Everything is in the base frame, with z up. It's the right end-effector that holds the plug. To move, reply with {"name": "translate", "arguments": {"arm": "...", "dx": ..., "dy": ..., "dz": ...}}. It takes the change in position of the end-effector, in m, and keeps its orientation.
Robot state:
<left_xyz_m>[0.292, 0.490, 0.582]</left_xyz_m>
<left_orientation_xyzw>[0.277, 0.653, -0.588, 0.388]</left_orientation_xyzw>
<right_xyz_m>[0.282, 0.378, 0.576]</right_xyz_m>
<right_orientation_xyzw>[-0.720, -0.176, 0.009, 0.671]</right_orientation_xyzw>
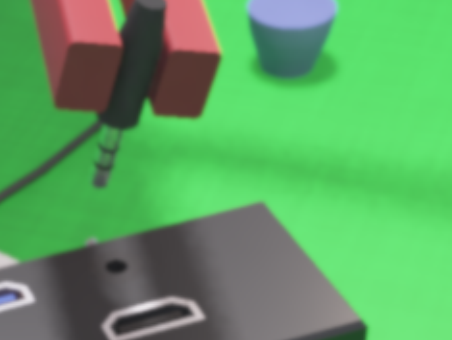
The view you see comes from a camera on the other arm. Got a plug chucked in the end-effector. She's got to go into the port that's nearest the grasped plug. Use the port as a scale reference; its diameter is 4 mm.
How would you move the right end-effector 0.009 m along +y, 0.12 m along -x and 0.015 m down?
{"name": "translate", "arguments": {"arm": "right", "dx": -0.120, "dy": 0.009, "dz": -0.015}}
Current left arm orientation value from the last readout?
[0.277, 0.653, -0.588, 0.388]
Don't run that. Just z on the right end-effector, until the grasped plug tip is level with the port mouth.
{"name": "translate", "arguments": {"arm": "right", "dx": 0.000, "dy": 0.000, "dz": -0.019}}
